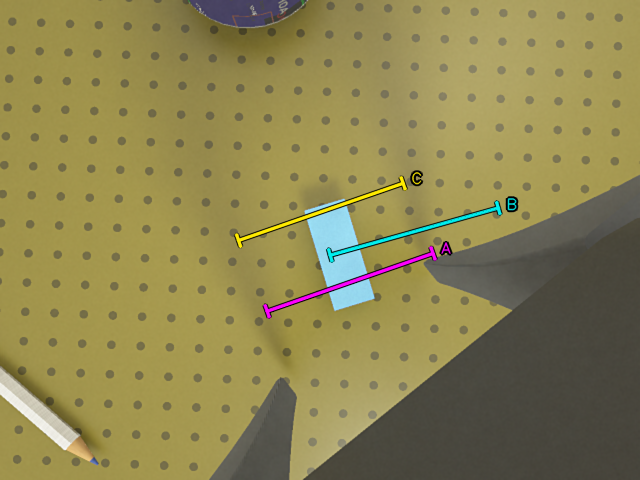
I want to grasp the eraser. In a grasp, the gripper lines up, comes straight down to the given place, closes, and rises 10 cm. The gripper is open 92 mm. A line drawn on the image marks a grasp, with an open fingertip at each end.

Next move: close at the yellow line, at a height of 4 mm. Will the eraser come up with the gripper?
Yes.
